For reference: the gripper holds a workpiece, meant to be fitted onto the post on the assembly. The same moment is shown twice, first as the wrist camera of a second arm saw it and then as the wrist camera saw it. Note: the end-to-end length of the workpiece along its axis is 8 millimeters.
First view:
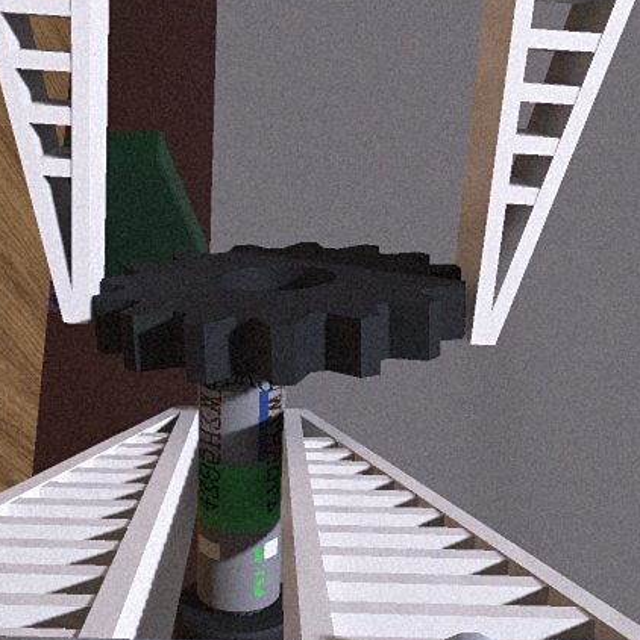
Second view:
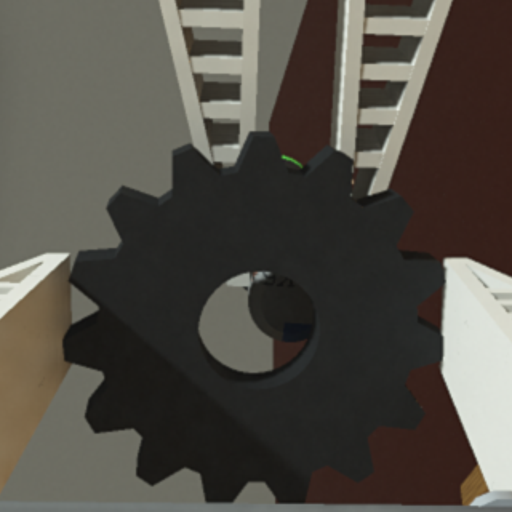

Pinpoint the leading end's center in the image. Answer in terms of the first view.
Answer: [280, 328]

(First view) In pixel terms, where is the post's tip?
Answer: [242, 366]

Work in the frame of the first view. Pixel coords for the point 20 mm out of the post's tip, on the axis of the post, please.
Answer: [244, 237]

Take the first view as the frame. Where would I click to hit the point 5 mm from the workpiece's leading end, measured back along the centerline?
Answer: [279, 296]

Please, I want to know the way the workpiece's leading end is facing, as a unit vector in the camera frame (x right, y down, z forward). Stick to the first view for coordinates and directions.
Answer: [0.04, 0.95, 0.32]

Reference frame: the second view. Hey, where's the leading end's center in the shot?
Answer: [255, 316]

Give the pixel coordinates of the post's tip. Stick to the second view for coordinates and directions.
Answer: [291, 304]

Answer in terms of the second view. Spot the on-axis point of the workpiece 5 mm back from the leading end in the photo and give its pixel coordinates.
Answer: [258, 325]

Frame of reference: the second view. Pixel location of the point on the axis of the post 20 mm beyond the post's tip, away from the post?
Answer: [298, 340]

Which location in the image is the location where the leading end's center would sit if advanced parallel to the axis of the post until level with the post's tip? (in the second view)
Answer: [254, 306]

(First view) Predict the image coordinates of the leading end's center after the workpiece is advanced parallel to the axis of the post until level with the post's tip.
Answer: [279, 366]

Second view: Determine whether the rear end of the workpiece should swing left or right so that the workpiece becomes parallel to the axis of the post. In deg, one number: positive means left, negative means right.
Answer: +4

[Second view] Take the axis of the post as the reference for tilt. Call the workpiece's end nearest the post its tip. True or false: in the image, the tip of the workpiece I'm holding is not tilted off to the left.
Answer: False

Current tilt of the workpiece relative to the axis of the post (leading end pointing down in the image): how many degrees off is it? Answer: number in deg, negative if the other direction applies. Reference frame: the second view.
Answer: +1

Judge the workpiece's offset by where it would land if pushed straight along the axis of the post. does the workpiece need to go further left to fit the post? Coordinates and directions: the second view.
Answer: no

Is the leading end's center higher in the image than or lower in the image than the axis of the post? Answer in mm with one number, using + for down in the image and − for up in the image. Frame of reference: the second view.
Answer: 0

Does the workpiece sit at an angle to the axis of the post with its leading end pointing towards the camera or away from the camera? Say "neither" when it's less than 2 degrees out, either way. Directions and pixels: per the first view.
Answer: neither
